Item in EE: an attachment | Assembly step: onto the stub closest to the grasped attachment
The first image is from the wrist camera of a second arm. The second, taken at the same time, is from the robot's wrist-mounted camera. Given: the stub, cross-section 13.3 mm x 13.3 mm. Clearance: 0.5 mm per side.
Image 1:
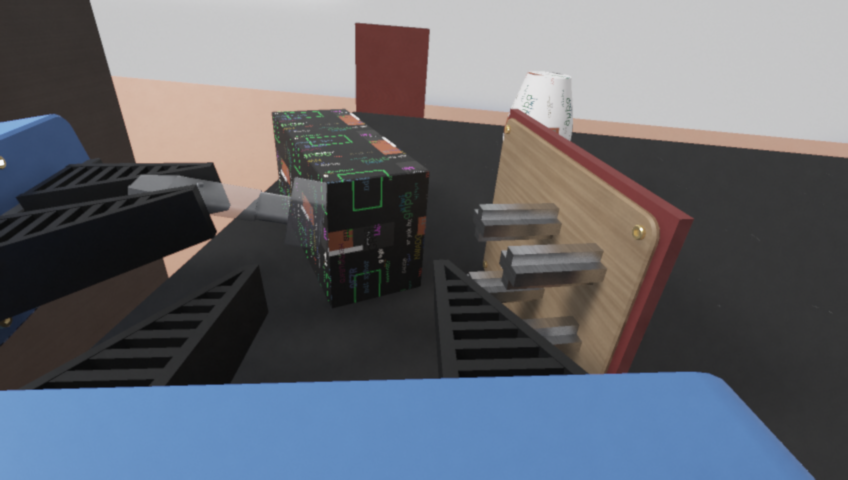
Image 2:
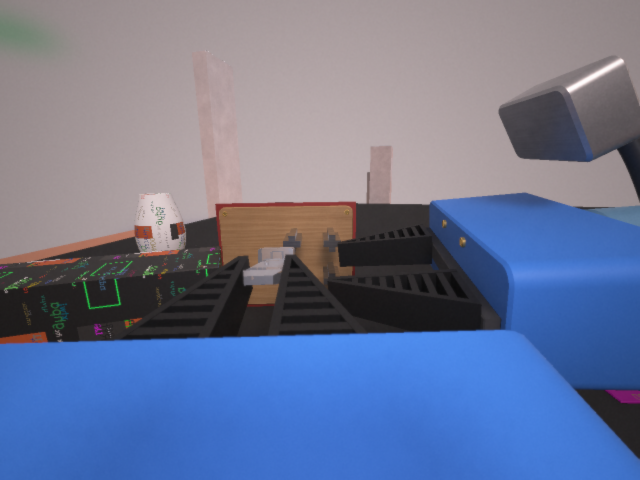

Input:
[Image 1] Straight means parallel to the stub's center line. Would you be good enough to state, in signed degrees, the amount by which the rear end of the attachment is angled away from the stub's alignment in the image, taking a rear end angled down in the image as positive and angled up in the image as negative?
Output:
-10°
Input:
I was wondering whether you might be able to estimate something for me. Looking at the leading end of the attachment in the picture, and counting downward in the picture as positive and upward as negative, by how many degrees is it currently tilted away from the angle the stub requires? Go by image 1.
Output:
+10°
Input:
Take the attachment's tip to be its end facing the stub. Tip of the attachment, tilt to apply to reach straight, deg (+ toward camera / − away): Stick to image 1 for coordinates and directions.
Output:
6°
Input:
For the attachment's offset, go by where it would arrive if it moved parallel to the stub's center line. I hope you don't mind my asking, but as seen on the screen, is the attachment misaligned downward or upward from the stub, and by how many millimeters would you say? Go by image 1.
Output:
Upward, 4.1 mm
